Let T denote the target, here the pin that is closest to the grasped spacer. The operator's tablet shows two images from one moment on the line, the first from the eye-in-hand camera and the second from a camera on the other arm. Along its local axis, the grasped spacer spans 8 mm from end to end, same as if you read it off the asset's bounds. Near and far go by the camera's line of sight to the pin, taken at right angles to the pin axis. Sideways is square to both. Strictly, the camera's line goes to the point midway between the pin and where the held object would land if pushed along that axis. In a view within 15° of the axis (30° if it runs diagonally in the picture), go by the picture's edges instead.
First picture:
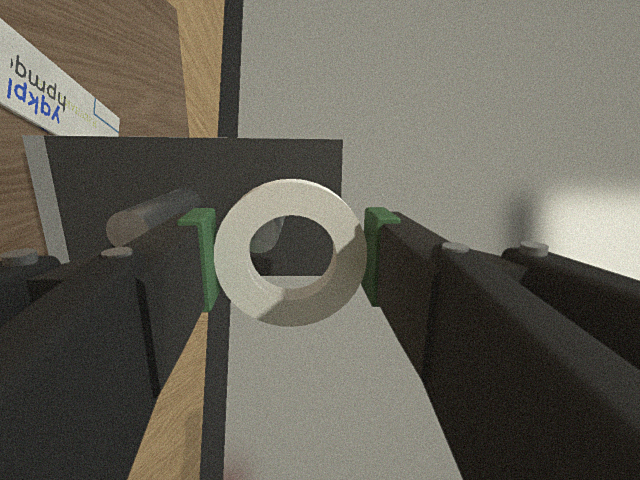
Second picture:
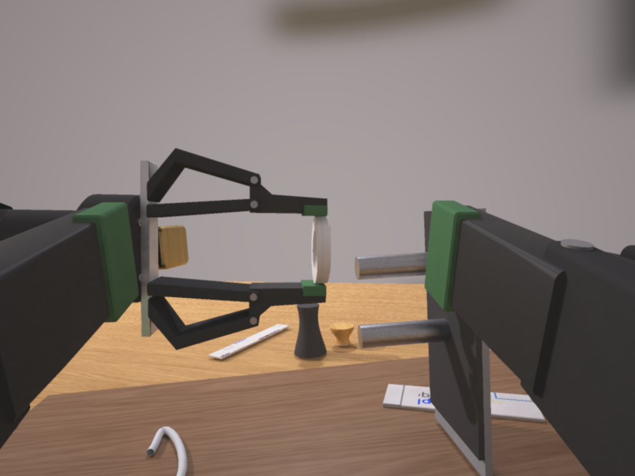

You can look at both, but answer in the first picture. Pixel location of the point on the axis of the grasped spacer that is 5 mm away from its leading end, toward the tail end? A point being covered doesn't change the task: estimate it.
(291, 255)
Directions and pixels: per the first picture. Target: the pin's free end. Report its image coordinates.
(257, 233)
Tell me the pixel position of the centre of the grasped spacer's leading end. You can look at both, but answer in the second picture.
(326, 249)
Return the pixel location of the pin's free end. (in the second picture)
(356, 268)
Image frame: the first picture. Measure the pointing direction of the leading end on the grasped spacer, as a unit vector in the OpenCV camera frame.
[-0.09, -0.29, 0.95]
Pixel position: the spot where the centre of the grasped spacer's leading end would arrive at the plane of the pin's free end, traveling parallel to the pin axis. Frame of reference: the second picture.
(356, 247)
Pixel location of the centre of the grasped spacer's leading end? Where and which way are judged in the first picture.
(291, 250)
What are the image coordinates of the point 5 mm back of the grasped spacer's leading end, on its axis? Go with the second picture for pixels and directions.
(319, 249)
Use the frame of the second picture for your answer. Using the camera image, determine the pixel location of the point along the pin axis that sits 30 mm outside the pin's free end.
(312, 270)
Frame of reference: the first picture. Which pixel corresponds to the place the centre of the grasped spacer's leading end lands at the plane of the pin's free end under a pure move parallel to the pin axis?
(294, 233)
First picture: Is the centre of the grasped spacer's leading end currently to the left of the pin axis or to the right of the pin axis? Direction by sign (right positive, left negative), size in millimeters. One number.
12.9
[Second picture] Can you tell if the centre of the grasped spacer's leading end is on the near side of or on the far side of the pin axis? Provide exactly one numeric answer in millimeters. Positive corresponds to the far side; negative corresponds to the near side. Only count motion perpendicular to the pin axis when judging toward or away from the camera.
-1.7
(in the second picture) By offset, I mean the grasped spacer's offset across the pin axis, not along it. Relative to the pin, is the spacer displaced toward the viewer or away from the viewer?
Toward the viewer
